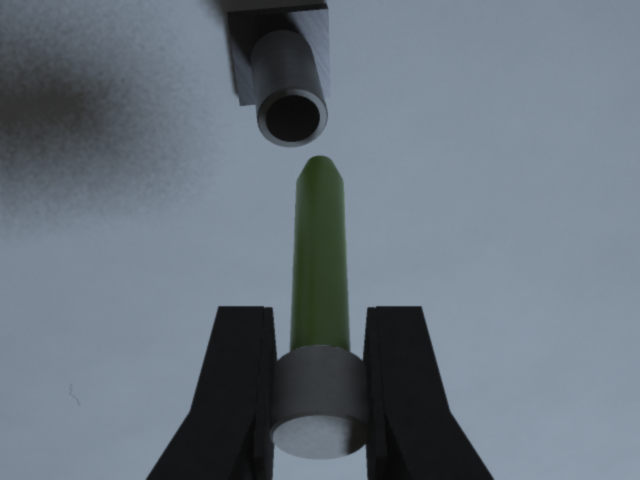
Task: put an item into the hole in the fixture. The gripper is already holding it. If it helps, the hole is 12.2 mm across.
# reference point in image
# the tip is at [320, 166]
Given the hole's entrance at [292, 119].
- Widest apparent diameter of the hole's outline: 55 px
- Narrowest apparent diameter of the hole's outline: 47 px
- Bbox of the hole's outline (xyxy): [265, 95, 319, 142]
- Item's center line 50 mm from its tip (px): [320, 357]
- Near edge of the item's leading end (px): [317, 155]
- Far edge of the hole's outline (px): [297, 141]
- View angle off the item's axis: 40°
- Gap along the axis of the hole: 7.3 mm
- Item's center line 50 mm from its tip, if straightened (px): [359, 348]
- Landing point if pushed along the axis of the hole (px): [315, 147]
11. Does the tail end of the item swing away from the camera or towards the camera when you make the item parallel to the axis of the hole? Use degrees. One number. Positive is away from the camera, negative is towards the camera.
-1
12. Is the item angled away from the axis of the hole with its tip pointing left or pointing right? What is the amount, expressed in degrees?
Right, 8°
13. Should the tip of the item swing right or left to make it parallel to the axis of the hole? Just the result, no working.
Left
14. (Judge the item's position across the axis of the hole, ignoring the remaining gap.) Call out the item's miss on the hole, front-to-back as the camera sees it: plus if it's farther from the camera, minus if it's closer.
+8.9 mm
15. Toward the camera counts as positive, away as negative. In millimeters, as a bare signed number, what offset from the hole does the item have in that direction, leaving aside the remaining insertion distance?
-8.9
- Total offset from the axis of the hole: 9.6 mm
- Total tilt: 8°
